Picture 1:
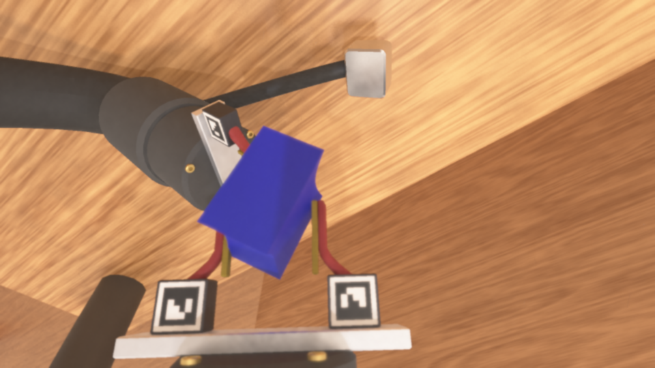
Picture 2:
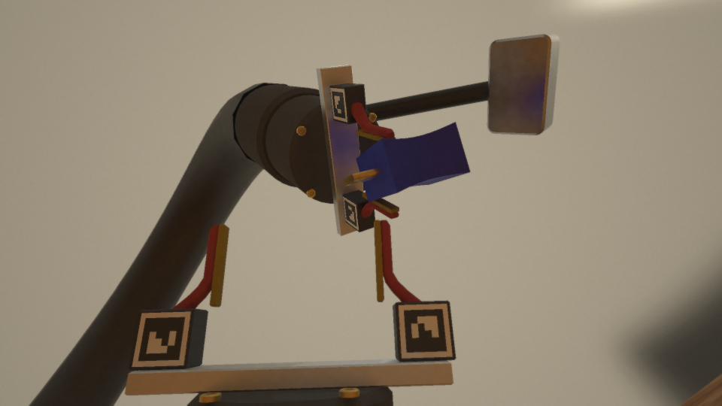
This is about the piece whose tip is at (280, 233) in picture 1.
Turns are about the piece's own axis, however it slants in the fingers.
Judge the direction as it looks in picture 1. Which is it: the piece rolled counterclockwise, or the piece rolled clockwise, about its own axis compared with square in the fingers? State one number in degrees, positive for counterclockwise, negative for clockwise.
-26
